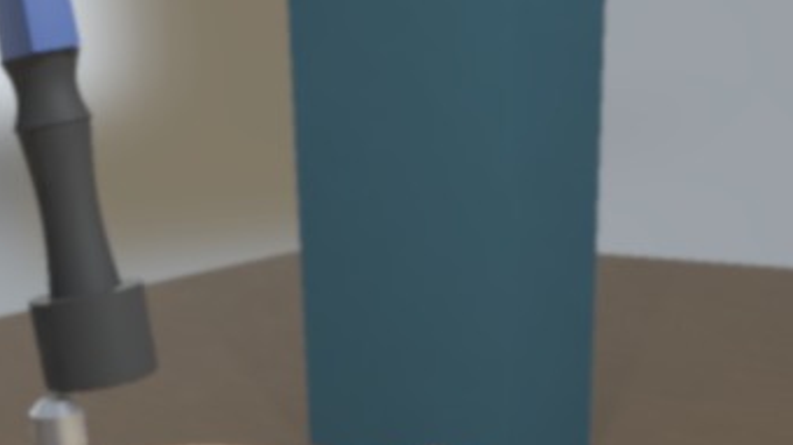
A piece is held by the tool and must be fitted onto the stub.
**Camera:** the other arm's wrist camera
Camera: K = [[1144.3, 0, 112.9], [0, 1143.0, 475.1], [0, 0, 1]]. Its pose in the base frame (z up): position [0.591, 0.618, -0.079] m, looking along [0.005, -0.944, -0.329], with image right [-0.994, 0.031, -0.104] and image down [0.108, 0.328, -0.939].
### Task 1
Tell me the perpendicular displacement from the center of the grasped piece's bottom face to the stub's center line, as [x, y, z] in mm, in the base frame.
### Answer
[7.6, 5.8, 0.0]

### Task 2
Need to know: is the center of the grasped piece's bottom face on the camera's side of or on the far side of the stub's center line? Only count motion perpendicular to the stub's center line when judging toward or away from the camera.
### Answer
far side

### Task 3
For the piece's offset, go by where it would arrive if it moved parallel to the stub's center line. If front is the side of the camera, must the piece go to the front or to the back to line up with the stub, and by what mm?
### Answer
To the front, 5.6 mm.

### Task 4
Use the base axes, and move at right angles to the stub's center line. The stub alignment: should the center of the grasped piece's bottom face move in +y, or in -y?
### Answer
+y

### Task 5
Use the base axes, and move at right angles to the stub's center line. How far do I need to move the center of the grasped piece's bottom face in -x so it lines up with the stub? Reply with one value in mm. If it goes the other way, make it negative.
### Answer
-7.6

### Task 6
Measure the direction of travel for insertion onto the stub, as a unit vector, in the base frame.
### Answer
[0.00, 0.00, -1.00]

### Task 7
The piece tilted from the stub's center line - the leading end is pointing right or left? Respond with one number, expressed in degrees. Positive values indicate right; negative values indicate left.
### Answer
+5

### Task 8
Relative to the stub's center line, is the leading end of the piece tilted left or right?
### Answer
right

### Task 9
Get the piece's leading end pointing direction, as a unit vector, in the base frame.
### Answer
[-0.08, 0.06, -0.99]
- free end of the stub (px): (54, 399)
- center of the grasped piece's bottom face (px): (102, 378)
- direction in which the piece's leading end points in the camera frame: [0.18, 0.95, 0.27]
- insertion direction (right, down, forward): [0.10, 0.94, 0.33]
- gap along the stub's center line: 1.0 mm
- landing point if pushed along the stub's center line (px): (103, 384)
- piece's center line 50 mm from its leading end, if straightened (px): (65, 43)
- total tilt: 6°
